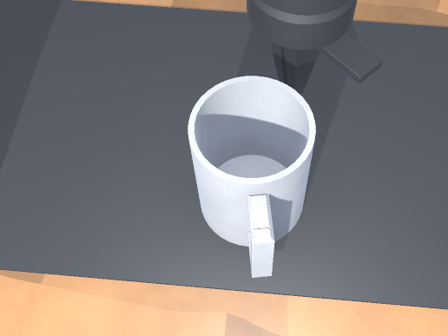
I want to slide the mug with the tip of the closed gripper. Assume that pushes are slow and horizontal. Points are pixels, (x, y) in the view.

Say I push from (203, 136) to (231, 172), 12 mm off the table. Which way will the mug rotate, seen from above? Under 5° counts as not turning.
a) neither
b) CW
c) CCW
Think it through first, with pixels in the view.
In the view, it goes mostly down.
The center of mass is at (252, 179). Projected to the push's height, it's at (252, 199).
The push's line passes through the center of mass.
Pushing down, through the center of mass, slides it with almost no turn.
Answer: a
